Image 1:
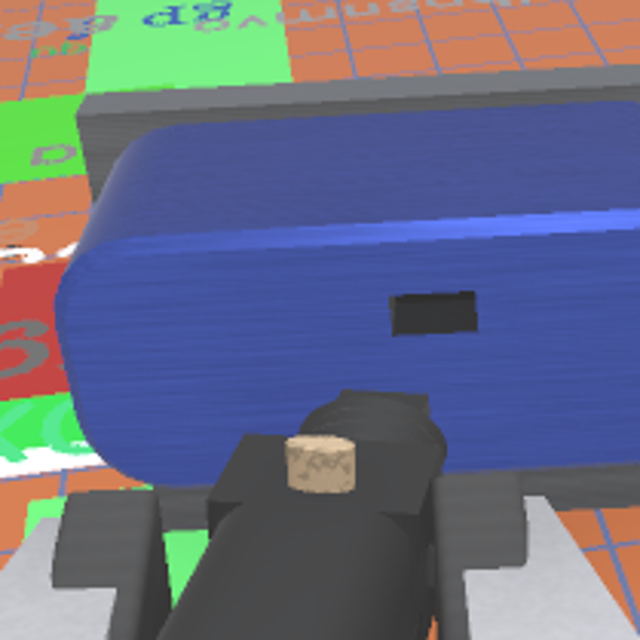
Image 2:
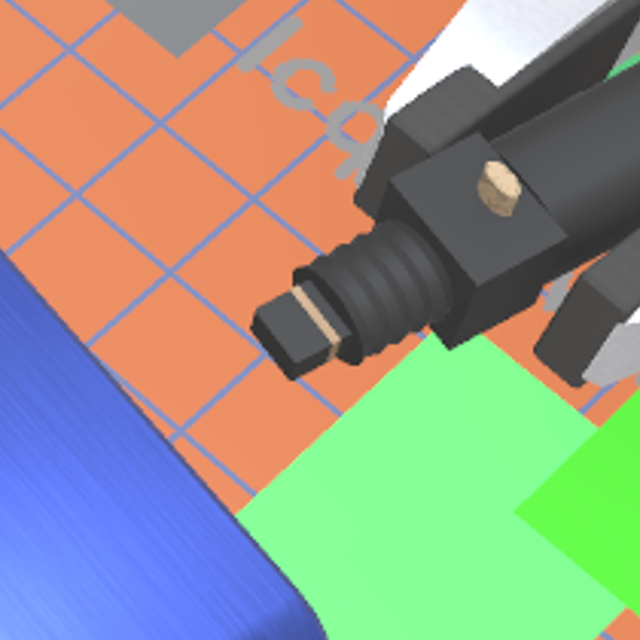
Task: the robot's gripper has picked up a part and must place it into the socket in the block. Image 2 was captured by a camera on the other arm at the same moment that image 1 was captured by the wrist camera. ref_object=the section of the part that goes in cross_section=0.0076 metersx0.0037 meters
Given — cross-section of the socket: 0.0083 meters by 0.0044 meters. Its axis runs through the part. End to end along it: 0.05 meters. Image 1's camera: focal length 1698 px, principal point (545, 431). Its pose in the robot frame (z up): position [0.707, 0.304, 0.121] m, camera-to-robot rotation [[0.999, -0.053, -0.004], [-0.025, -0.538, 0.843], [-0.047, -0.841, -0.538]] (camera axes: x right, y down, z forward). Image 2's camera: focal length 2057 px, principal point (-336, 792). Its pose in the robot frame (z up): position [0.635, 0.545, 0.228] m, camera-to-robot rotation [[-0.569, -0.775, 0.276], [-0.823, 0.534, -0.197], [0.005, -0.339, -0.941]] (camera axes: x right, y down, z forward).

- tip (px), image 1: (386, 410)
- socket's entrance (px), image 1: (433, 313)
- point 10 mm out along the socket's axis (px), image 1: (430, 366)
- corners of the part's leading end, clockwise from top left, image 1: (342, 388), (430, 393), (430, 432), (343, 427)
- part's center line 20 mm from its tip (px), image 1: (339, 525)
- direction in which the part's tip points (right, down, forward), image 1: [0.09, -0.44, 0.89]
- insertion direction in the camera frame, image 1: [-0.03, -0.54, 0.84]
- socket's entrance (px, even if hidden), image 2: (101, 422)
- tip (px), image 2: (272, 346)
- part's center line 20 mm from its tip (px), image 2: (438, 256)
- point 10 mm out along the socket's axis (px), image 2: (177, 374)
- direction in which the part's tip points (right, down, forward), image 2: [-0.88, 0.48, -0.06]
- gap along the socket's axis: 19 mm
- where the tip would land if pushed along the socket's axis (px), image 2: (125, 440)
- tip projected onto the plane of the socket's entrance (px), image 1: (397, 303)

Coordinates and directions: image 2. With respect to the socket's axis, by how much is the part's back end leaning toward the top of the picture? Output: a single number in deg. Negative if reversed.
-4

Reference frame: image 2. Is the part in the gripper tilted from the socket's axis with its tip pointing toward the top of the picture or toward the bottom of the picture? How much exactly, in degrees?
4 degrees up

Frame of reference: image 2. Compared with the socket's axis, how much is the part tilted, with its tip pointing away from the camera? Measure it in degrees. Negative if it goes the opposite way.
8

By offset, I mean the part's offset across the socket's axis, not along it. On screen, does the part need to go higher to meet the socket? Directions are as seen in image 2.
Yes

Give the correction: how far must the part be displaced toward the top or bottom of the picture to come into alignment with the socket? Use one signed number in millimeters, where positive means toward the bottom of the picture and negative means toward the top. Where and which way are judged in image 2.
-3 mm

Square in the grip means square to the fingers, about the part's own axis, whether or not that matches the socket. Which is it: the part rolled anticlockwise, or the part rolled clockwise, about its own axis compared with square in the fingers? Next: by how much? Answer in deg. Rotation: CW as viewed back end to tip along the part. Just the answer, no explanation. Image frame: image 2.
1 degree clockwise

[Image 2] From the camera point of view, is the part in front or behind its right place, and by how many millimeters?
In front, 2 mm

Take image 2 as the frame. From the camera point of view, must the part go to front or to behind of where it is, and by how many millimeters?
To behind, 2 mm
